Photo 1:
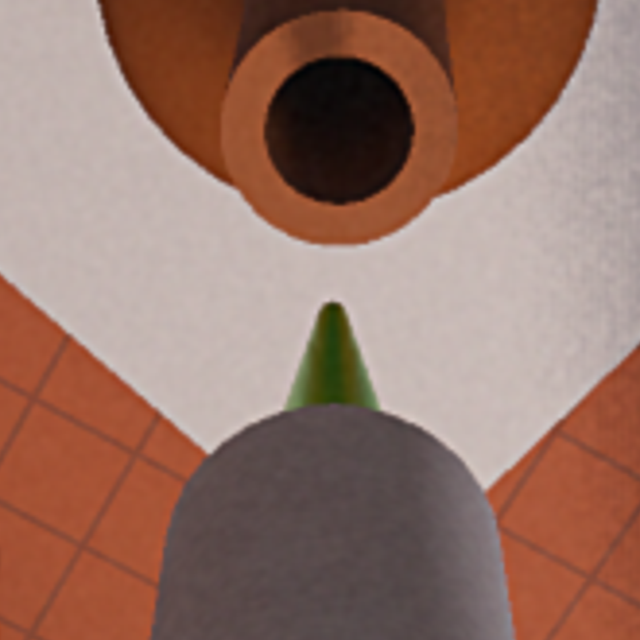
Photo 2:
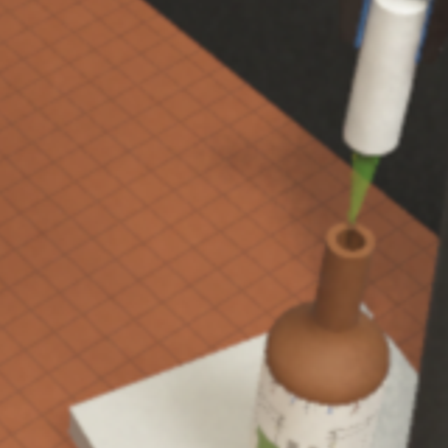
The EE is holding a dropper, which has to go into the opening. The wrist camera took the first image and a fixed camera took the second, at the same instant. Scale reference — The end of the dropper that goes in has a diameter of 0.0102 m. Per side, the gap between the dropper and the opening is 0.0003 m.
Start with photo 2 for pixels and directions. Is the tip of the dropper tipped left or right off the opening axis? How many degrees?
Left, 1 deg
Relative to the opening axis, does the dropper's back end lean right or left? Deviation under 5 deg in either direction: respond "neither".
neither
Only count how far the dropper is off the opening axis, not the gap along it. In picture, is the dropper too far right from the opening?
No
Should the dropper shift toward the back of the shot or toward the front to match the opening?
Toward the back
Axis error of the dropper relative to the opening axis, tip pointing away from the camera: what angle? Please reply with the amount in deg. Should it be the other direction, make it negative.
0
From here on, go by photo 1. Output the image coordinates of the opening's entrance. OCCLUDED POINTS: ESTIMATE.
(339, 131)
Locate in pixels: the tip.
(332, 316)
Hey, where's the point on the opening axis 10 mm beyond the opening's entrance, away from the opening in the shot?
(337, 166)
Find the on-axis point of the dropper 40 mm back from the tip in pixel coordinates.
(332, 548)
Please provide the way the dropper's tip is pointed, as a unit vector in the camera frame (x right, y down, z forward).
[0.04, -0.45, 0.89]
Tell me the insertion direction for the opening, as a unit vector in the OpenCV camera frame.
[0.05, -0.45, 0.89]
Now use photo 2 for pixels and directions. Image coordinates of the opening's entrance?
(350, 240)
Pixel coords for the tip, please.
(351, 220)
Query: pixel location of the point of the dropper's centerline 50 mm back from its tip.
(374, 117)
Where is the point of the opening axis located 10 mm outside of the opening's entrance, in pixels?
(354, 221)
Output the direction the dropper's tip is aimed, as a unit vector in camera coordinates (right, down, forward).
[0.00, 0.63, 0.77]
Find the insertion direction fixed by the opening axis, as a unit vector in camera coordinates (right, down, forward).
[0.01, 0.64, 0.77]
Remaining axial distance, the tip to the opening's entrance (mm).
18 mm
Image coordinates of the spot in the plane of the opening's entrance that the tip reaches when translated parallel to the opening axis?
(344, 255)
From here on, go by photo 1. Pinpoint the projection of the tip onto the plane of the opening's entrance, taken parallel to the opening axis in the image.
(336, 238)
